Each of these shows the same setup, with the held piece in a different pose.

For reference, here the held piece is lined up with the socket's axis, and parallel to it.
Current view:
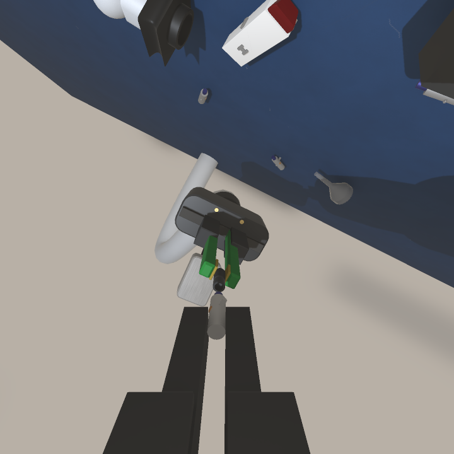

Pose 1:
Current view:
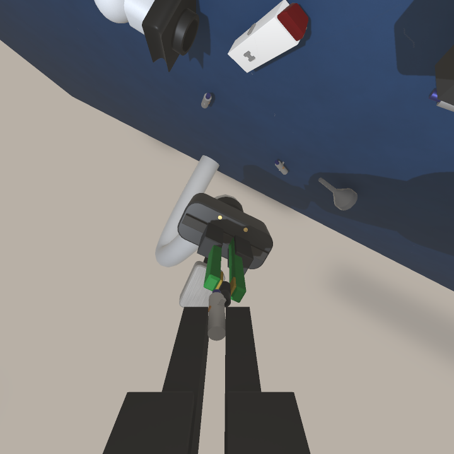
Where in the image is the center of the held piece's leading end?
(216, 292)
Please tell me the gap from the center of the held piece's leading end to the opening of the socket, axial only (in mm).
3.0 mm

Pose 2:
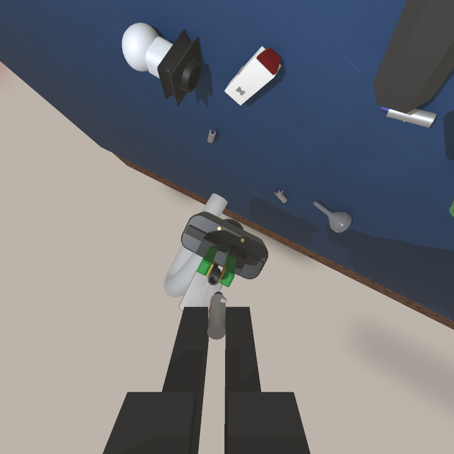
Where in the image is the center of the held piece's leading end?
(218, 295)
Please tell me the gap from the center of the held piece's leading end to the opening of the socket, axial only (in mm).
29.6 mm
